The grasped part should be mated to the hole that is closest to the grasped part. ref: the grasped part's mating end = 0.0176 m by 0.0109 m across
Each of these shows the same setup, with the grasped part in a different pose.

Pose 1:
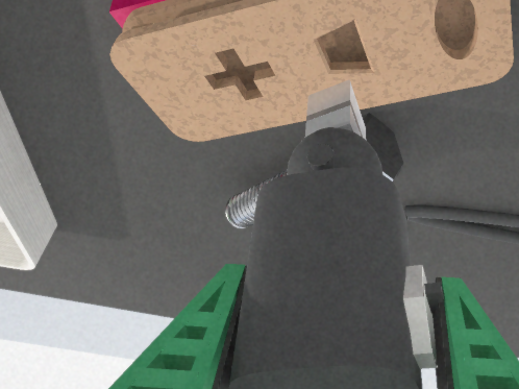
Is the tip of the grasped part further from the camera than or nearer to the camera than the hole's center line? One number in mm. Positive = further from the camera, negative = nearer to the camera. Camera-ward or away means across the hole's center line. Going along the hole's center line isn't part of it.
-2.1

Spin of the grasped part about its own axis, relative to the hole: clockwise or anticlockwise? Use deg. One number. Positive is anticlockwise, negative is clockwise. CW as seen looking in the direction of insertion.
-3

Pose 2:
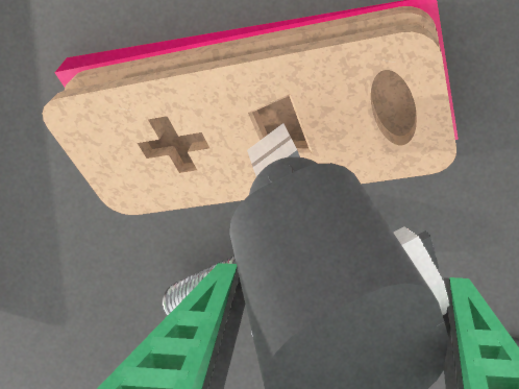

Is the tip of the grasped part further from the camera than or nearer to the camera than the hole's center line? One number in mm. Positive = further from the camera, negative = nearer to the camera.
2.0

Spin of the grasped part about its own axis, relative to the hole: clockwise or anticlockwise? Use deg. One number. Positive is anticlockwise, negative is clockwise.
1

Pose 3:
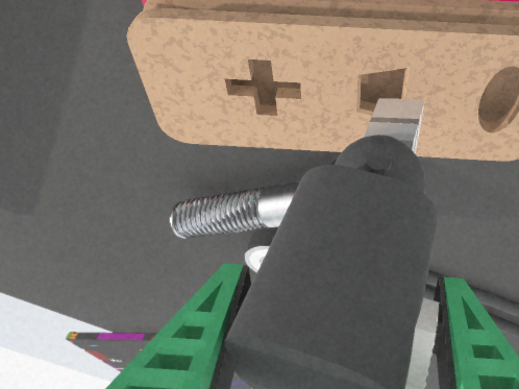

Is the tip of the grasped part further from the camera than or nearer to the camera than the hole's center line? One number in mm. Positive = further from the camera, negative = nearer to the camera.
-2.5

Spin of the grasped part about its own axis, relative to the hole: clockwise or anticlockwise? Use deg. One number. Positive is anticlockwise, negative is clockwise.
0

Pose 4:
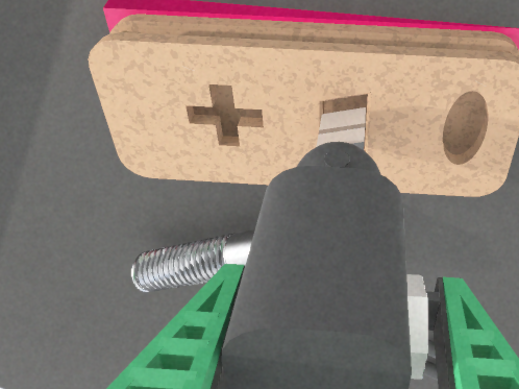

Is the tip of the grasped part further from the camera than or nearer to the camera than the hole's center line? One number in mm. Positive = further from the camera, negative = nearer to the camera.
0.0

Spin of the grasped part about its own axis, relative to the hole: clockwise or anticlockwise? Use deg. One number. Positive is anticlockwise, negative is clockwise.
0

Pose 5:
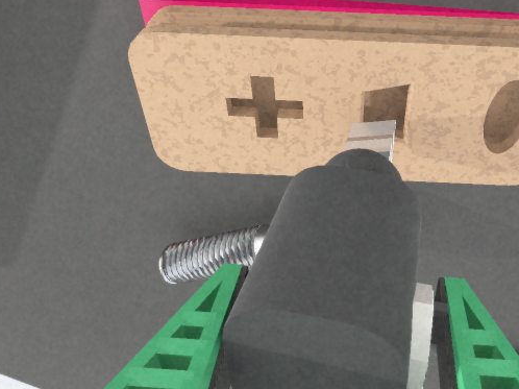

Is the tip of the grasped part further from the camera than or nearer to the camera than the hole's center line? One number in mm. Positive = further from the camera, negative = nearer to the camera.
5.2

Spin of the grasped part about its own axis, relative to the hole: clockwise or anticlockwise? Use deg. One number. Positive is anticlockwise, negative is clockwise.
0

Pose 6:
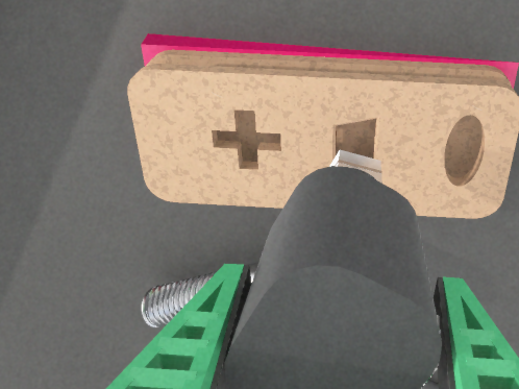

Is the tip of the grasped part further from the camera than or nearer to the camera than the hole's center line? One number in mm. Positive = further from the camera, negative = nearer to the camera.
1.6

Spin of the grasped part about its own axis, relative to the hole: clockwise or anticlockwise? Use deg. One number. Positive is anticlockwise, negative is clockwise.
-28

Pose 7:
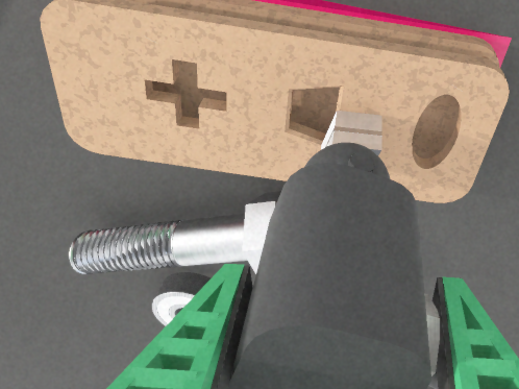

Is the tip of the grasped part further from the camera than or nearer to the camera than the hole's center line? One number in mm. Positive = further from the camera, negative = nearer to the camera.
3.9

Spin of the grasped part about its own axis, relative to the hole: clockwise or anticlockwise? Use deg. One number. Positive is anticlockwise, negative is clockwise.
-12

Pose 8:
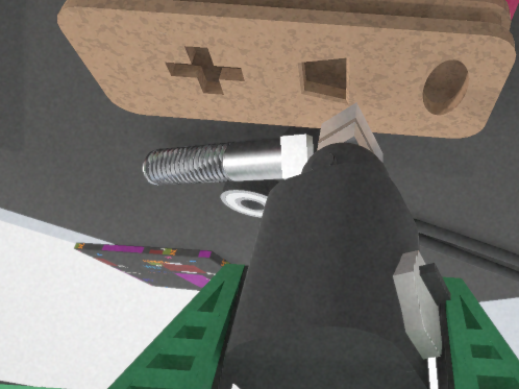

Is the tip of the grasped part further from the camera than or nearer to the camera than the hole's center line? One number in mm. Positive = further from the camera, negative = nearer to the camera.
4.5

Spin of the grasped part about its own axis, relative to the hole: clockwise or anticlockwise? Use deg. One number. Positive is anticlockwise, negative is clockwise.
26
